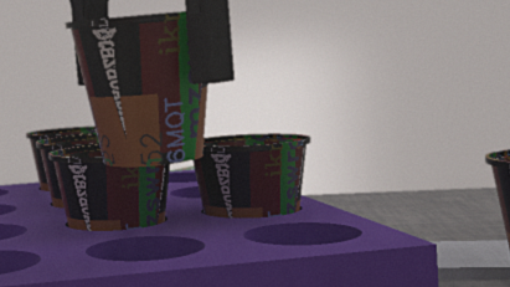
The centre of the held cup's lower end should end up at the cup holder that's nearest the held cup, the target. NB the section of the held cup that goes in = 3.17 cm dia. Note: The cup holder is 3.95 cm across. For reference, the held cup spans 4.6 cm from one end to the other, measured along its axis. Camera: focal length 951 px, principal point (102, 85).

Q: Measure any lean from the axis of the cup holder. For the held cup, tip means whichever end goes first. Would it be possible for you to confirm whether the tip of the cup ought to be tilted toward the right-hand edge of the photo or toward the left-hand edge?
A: It ought to be tilted toward the left-hand edge.

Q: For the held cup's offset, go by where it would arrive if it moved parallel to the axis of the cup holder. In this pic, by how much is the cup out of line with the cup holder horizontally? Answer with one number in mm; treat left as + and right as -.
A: -4.3 mm

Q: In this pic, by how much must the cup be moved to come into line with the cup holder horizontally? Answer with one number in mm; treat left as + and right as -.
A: +4.3 mm

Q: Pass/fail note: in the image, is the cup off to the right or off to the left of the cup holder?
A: Off to the right

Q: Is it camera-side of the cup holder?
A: Yes.

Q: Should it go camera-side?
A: No.

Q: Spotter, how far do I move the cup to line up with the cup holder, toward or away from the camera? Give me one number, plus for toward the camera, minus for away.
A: -5.8 mm
